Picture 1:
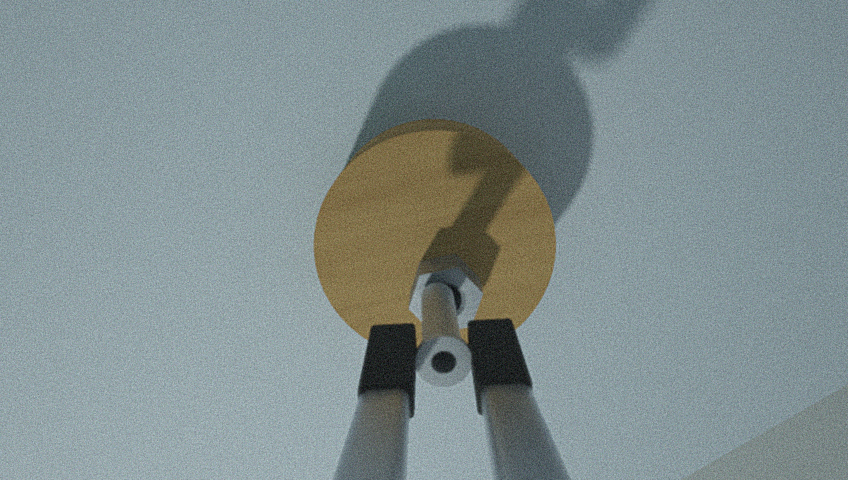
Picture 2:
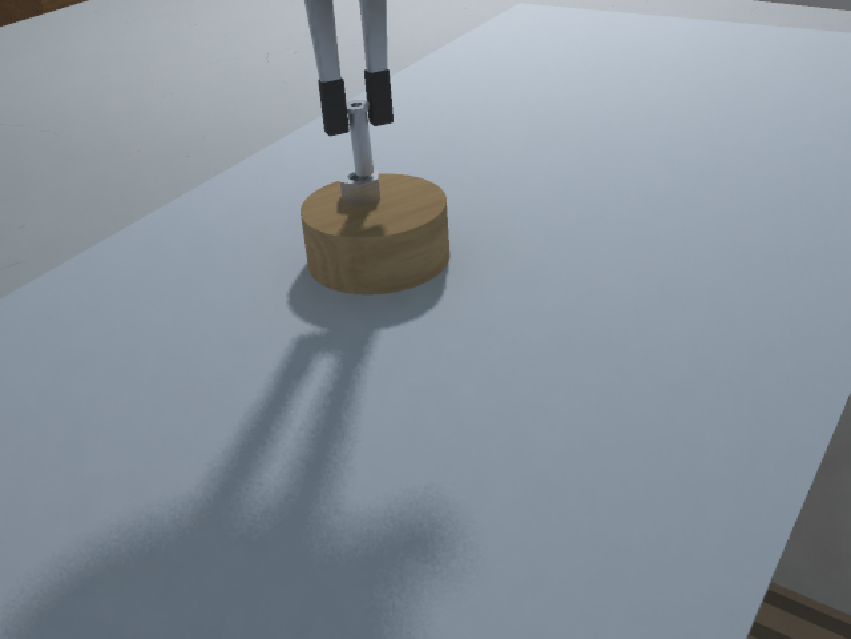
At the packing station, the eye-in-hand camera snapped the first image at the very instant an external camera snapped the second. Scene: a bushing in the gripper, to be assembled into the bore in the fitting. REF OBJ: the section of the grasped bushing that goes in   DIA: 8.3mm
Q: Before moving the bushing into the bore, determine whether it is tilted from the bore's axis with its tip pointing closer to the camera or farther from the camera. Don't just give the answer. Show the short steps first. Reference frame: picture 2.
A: If it were straight, the bushing would be seen about 67° from end-on
It's seen about 65° from end-on
Its tail end leans 67 - 65 = 2° closer to the camera, so its tip points farther from the camera
Answer: farther

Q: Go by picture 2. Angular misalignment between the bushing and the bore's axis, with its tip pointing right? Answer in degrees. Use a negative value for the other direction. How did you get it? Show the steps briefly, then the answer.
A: Tip at (364, 172)
30 mm back along its center line: (357, 109)
If it were straight, that would be at (358, 108)
The difference has a component of 1.1 px left
At about 2.32 px/mm, that's 1.1 / 2.32 = 0.5 mm
Its tail end leans asin(0.5 / 30) = 1° that way, so its tip points right
Answer: 1

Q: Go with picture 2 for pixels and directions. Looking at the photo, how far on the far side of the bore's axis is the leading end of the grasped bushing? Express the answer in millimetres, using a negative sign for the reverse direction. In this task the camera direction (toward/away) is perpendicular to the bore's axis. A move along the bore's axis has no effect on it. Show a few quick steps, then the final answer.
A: Picture 2: tip at (364, 172), bore at (359, 176)
Picture 1: tip at (437, 297), bore at (445, 301)
Let g be the gap along the axis, d the offset away from picture 2's camera, and s the offset to the right in picture 2
s ≈ 2.7 mm
In picture 2 it looks 1.3 mm out along the axis: 0.92 g + 0.4 d = 1.3
In picture 1 it looks -1.1 mm out along the axis: 0.42 g + 0.85 d - 0.3 s = -1.1
Solving: g = 2.0 mm, d = -1.3 mm
Answer: -1.3

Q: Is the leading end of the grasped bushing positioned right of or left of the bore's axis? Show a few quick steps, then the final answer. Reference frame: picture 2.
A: Tip at (364, 172), bore at (359, 176)
Gap along the axis ≈ 2.0 mm
Pushed straight in, it lands at (365, 176)
Its miss has a component of 5.9 px right
Scale that way ≈ 2.23 px/mm
Offset = 5.9 / 2.23 = 2.6 mm
Answer: right
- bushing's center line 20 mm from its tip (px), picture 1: (440, 334)
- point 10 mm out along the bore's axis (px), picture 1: (447, 319)
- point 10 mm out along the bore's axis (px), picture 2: (356, 155)
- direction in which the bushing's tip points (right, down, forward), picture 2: [0.08, 0.83, 0.55]
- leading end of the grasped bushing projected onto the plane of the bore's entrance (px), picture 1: (437, 294)

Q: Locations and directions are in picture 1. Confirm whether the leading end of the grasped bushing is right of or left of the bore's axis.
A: left

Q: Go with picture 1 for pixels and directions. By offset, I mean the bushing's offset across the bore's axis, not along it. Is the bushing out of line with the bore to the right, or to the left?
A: left
